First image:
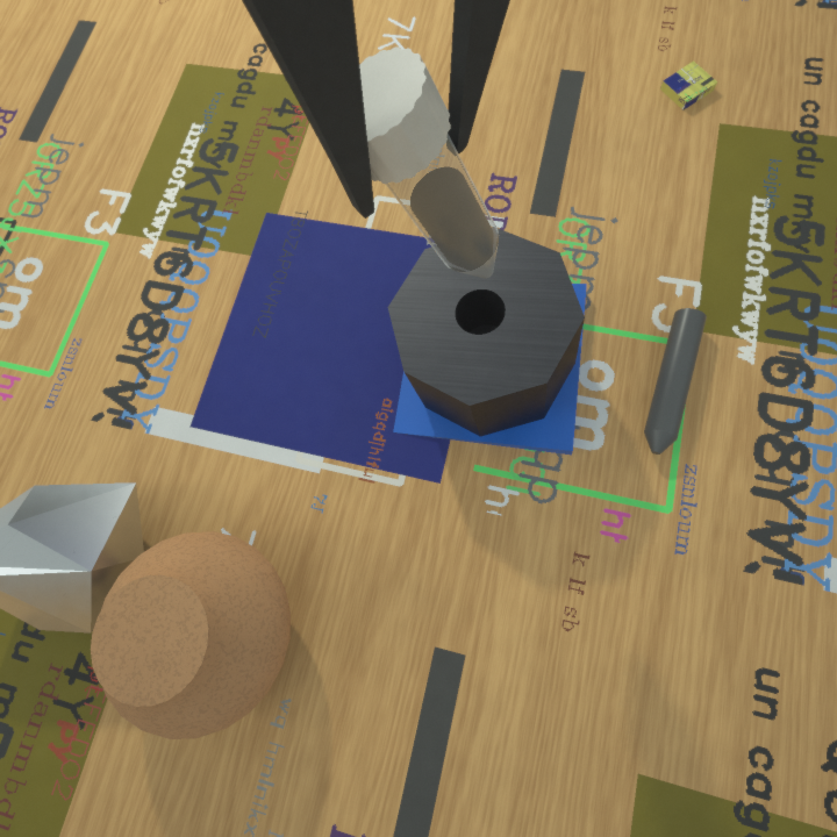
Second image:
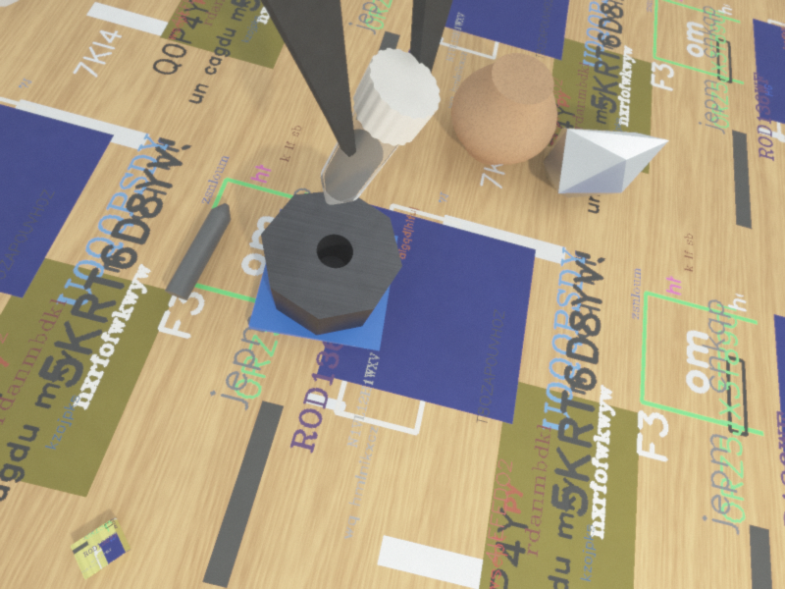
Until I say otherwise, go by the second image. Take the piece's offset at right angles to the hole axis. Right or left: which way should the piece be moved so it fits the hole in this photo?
right
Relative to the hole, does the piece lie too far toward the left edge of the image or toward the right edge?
It lies too far toward the left edge.
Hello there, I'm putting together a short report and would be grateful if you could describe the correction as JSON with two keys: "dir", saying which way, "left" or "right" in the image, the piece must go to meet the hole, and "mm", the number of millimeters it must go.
{"dir": "right", "mm": 6.1}
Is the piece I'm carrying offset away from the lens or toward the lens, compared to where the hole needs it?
It's offset away from the lens.
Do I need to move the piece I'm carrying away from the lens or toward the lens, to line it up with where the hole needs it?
I need to move it toward the lens.
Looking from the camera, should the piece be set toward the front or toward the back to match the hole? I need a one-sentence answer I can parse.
It should be set toward the front.
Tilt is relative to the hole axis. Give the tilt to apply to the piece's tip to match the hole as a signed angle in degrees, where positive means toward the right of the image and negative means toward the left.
+14°
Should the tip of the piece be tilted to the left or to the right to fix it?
The tip should be tilted to the right.
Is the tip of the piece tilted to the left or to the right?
The tip is tilted to the left.
